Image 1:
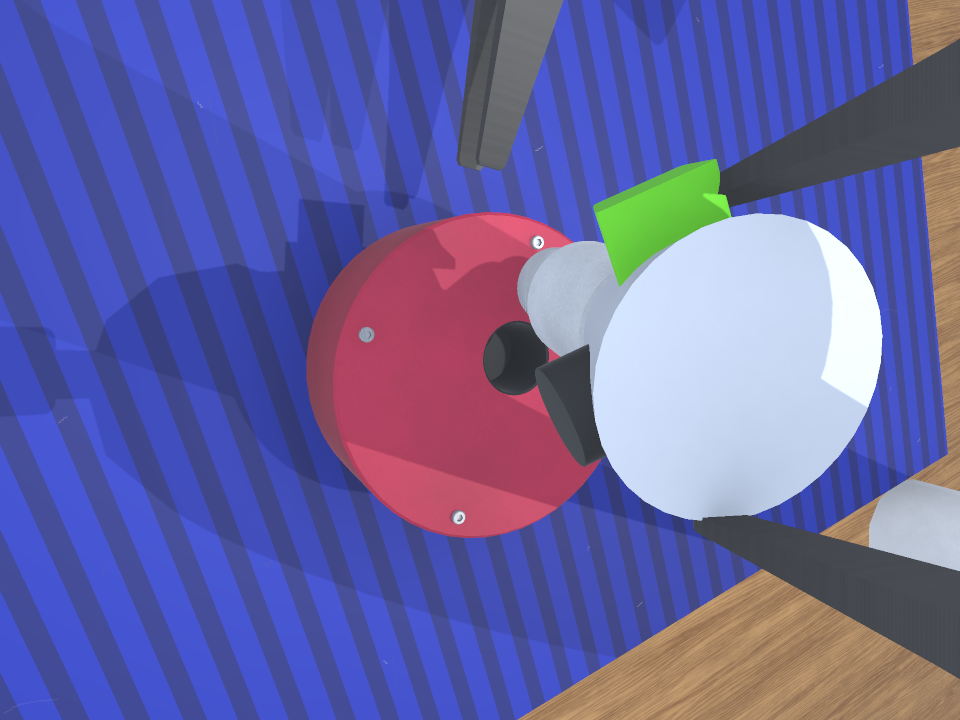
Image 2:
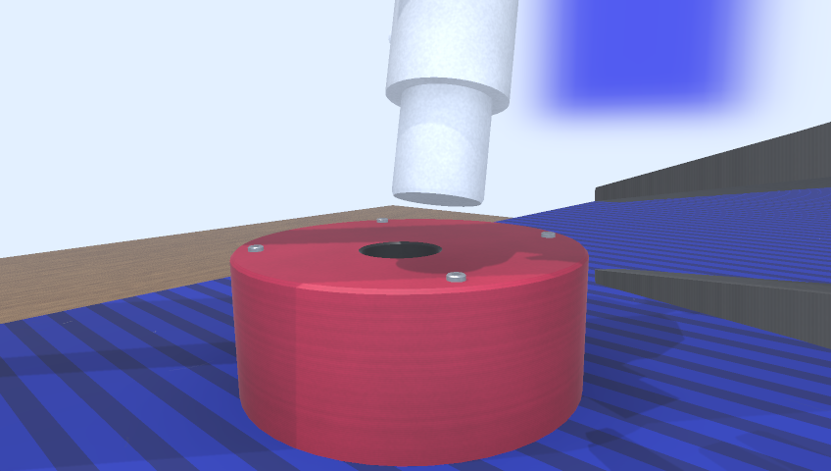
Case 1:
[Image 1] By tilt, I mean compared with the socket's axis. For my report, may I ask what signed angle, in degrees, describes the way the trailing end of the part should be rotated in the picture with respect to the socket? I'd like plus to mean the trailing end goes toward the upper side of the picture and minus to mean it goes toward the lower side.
+10°
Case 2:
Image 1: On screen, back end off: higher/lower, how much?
Lower, 10°
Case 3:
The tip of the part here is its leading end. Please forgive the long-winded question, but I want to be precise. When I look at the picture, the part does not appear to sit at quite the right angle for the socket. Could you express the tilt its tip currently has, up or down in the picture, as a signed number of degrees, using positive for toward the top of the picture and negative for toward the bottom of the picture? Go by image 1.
+10°
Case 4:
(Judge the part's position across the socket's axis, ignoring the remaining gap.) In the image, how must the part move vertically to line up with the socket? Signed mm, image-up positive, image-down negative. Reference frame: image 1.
-26.6 mm
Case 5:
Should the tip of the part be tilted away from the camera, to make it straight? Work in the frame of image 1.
No
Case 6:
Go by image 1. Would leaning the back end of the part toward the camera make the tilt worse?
Yes
